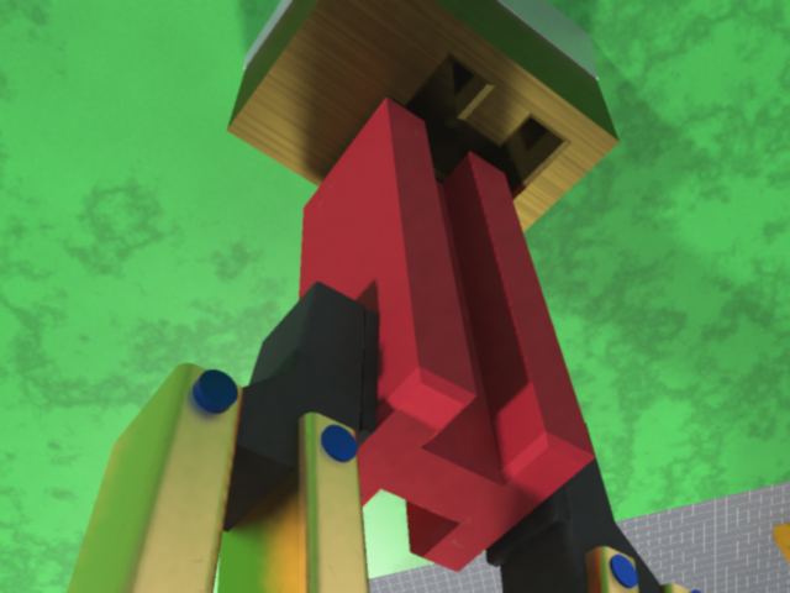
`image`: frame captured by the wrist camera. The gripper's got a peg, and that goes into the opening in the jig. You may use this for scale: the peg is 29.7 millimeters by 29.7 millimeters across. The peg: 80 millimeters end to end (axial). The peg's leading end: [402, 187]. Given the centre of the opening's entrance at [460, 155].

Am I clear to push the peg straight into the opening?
Not yet. Swing the peg's rear end 4 deg to the left and 3 deg away from the viewer, pivoting on its leading end. Shift the peg 1.20 cm to the right and 0.60 cm toward the viewer. Then guide it straight in.
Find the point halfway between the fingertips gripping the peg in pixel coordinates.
[431, 385]
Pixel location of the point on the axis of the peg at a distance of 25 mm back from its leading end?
[411, 256]
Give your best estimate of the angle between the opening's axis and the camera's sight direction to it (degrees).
32
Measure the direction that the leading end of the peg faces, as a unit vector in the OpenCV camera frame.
[-0.06, -0.60, 0.80]
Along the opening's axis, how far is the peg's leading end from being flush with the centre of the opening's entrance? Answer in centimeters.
0.15 cm
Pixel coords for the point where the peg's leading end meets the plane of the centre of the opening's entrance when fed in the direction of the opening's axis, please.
[402, 183]
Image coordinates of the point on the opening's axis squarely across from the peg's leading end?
[460, 160]
